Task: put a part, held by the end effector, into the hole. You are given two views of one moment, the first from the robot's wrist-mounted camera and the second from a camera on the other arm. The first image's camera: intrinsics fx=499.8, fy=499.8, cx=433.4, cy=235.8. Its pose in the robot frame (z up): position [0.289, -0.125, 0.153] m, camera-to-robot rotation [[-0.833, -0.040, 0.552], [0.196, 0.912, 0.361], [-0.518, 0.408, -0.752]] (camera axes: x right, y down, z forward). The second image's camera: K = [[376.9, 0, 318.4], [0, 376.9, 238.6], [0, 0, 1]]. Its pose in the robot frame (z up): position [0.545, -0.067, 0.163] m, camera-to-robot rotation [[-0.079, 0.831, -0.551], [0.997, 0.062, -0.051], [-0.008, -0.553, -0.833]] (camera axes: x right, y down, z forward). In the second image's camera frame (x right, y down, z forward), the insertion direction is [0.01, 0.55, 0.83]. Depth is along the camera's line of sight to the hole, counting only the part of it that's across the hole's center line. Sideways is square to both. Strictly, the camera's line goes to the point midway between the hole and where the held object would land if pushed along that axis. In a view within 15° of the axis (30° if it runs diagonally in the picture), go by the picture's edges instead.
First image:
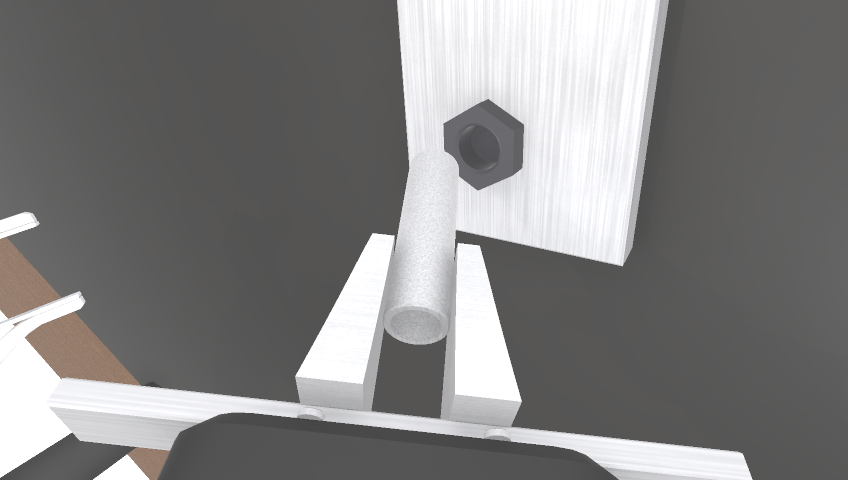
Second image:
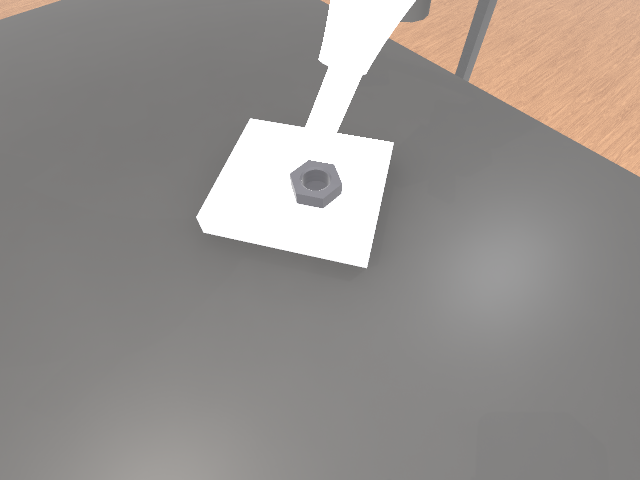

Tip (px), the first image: (434, 170)
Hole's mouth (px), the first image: (477, 149)
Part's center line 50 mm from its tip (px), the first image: (421, 279)
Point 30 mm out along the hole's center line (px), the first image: (437, 173)
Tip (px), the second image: (313, 148)
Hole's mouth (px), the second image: (315, 178)
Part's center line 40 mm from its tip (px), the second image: (342, 78)
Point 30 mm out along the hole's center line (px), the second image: (314, 141)
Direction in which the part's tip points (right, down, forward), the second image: [-0.38, 0.76, 0.53]
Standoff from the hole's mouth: 27.7 mm
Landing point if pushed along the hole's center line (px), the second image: (314, 181)
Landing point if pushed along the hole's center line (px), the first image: (471, 147)
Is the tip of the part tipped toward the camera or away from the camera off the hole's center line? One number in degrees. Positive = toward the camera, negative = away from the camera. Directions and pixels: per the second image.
21
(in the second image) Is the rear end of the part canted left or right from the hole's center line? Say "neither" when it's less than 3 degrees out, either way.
Right
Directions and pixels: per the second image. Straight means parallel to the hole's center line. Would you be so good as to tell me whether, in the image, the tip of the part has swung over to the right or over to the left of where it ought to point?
It has swung 23° over to the left.
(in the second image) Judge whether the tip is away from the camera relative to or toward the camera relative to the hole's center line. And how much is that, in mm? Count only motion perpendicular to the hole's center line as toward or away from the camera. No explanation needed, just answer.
Toward, 2.4 mm
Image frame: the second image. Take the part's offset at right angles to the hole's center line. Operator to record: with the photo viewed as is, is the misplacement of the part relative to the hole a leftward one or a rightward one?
Leftward
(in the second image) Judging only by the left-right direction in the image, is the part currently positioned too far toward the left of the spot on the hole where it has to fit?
Yes
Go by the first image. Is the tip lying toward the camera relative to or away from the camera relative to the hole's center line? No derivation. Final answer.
Away
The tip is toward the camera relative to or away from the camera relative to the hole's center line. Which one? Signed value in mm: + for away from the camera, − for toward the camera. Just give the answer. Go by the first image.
2.0
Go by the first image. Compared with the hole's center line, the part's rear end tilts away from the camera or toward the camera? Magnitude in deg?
Toward, 13 degrees
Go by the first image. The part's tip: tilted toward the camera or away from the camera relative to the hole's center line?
Away
